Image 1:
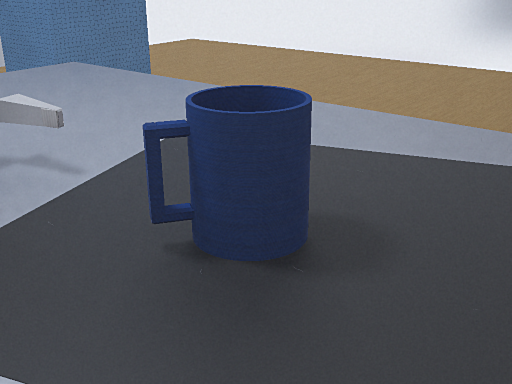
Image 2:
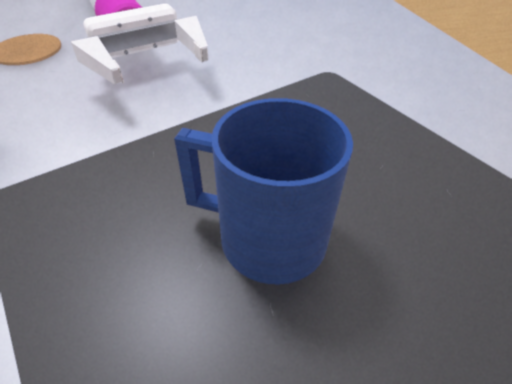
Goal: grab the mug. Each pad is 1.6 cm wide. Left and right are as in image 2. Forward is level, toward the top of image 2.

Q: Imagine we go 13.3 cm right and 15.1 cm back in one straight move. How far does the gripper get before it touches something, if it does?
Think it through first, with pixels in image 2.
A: Path of the gripper's tip: [163, 65] to [314, 169]
Height above the table: 5.1 cm to 5.1 cm
After 16.8 cm, a finger hits the mug at [233, 172].
Answer: About 16.8 cm
